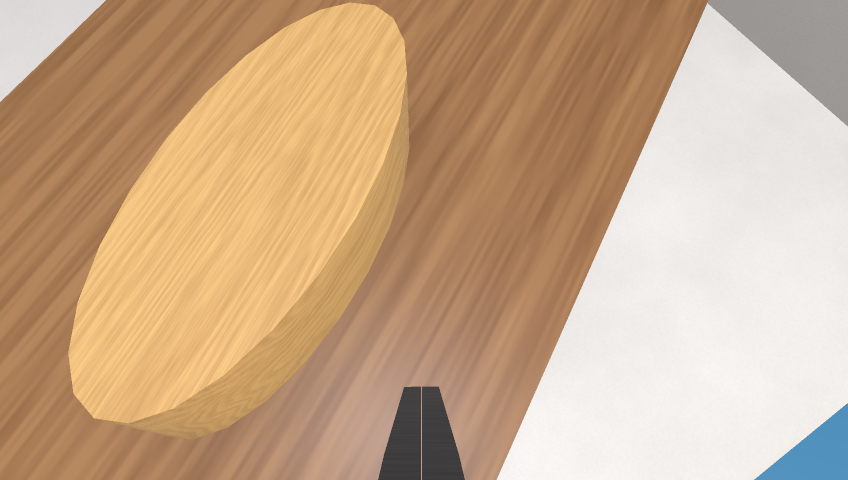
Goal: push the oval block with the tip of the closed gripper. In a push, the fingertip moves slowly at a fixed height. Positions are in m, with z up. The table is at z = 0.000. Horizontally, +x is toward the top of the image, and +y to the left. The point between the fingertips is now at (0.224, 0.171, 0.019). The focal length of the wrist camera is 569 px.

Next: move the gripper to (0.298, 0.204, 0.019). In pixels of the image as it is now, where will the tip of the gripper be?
(326, 180)

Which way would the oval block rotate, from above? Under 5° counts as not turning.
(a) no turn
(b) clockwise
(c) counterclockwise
c

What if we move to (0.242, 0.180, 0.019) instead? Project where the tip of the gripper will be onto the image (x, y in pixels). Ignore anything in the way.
(390, 338)

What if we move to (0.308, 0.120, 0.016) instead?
(561, 160)

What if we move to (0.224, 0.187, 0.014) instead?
(368, 403)

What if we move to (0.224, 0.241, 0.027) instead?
(169, 396)

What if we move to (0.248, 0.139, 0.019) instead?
(522, 322)

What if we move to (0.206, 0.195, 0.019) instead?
(335, 465)

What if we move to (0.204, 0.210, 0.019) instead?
(281, 472)
